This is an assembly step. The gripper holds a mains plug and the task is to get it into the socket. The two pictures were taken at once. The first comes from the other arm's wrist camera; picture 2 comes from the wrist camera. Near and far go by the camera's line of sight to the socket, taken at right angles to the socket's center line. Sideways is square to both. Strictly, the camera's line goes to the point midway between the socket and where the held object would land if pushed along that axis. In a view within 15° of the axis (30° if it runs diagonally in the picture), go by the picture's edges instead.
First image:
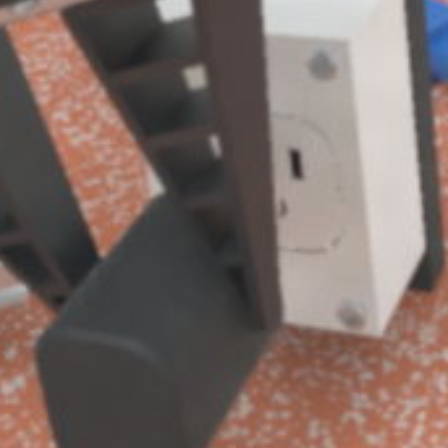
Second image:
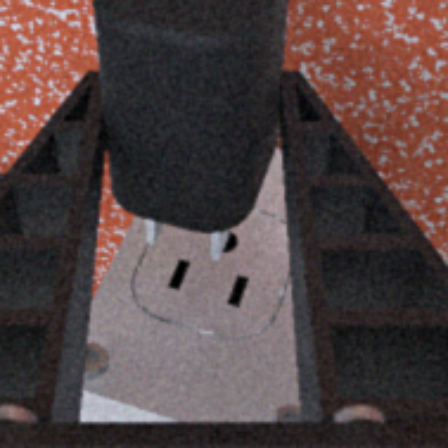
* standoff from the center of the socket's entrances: 0.0166 m
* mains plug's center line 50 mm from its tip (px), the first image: [131, 384]

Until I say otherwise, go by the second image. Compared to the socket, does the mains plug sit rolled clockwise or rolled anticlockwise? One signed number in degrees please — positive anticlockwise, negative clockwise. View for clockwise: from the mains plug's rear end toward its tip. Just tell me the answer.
0.0

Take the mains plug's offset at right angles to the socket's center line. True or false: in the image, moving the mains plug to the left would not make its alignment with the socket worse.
False

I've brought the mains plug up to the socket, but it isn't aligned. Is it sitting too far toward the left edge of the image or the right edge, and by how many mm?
The left edge, 3.9 mm

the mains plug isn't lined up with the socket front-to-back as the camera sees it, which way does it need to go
back, away from the camera

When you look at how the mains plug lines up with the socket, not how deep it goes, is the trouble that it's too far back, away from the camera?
No
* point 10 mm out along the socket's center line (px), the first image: [251, 209]
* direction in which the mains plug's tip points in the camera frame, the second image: [0.00, 0.77, 0.64]
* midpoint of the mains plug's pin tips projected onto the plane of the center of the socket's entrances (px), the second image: [197, 272]
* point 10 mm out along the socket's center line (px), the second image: [216, 232]
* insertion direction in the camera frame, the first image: [0.35, -0.41, 0.84]
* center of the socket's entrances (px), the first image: [270, 182]
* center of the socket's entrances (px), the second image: [216, 262]
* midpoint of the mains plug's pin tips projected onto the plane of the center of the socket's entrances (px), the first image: [281, 169]
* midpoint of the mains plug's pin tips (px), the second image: [196, 219]
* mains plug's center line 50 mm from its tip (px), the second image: [195, 12]
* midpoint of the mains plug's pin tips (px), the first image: [250, 214]
